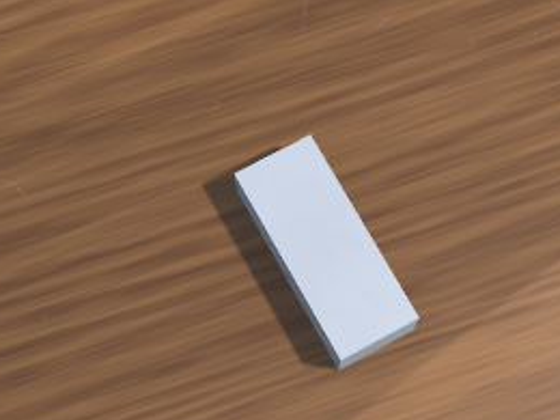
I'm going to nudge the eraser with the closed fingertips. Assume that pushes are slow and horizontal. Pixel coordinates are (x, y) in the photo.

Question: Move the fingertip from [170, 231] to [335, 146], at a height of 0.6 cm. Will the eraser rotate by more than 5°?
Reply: Yes.
